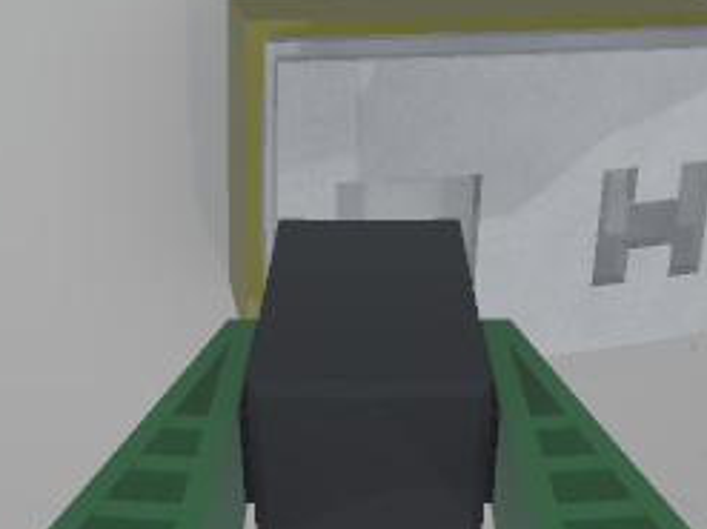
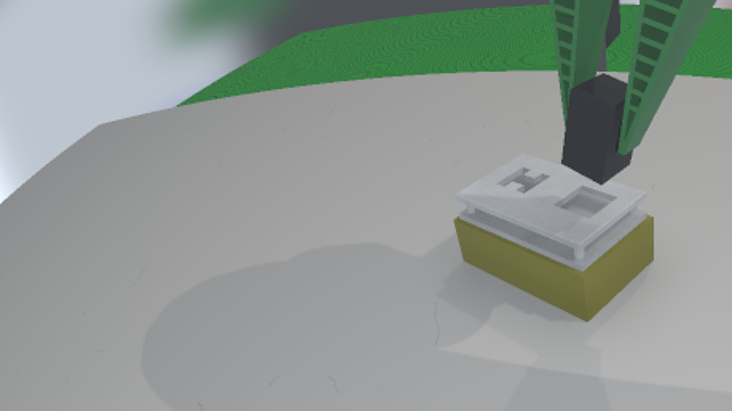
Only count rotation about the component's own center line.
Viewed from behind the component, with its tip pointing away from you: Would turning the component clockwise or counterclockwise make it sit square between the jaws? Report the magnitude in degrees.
0 degrees
